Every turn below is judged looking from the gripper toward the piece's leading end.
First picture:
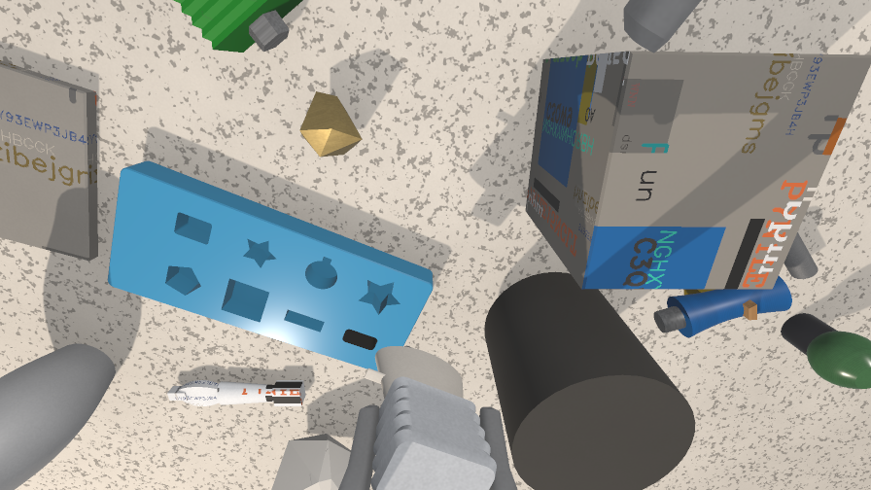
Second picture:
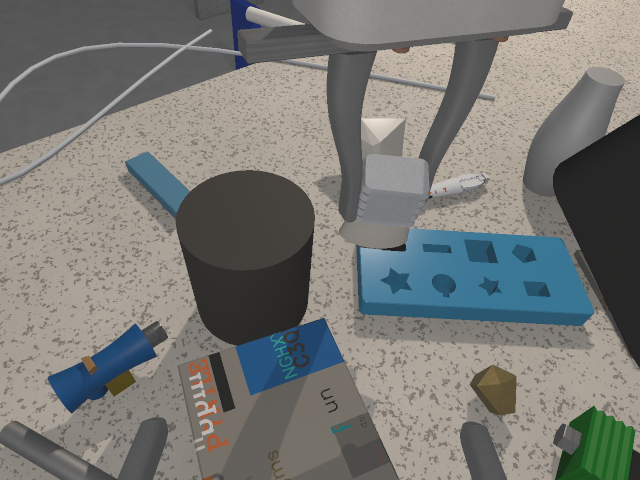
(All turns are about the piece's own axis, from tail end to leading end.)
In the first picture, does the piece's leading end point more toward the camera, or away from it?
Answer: Away

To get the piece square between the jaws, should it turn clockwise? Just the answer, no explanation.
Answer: No
